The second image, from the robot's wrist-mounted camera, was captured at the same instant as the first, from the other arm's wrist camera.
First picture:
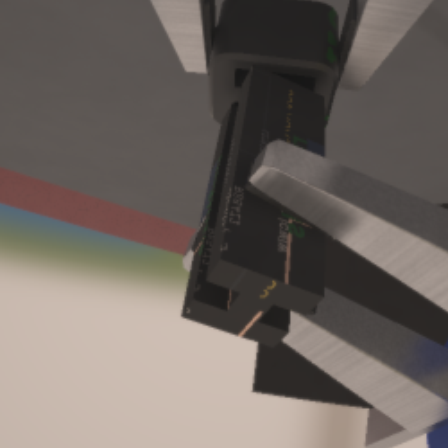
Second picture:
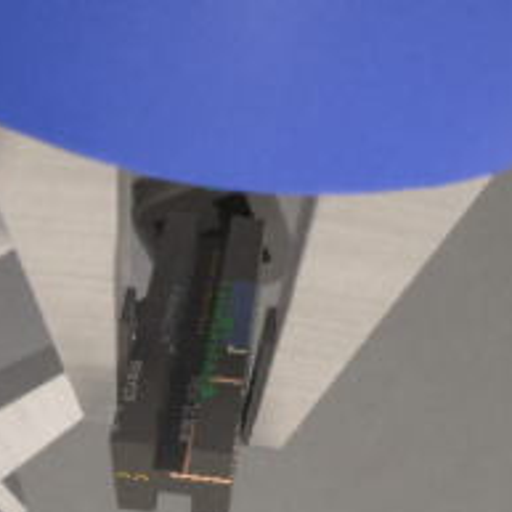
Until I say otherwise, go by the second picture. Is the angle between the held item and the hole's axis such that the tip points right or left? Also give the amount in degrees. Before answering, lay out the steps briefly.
Tip at x=215, y=251
50 mm back along its center line: x=182, y=425
If it were straight, that would be at x=256, y=407
The difference has a component of 77.1 px left
At about 5.62 px/mm, that's 77.1 / 5.62 = 13.7 mm
Its tail end leans asin(13.7 / 50) = 16° that way, so its tip points right
So: right, 16°
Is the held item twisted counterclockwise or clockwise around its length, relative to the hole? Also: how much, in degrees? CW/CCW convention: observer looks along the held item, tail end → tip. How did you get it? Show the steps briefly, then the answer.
Across its tip, its midline runs from x=169, y=247 to x=262, y=255
Matched to the hole, that would run from x=172, y=259 to x=260, y=242
So it's rolled about 21° clockwise
So: clockwise, 21°
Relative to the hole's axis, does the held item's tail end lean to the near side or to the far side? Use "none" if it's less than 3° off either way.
none
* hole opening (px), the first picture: x=273, y=98
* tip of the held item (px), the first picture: x=272, y=109
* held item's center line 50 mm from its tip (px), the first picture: x=255, y=254
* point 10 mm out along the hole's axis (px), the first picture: x=269, y=128
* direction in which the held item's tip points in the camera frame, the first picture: [0.10, -0.73, 0.68]
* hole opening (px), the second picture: x=213, y=241
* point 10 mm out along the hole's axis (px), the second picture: x=220, y=266
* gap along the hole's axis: 3.7 mm
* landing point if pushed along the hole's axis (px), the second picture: x=213, y=241
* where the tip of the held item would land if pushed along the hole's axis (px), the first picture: x=273, y=98
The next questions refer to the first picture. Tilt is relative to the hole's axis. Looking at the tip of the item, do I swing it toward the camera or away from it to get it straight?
Toward
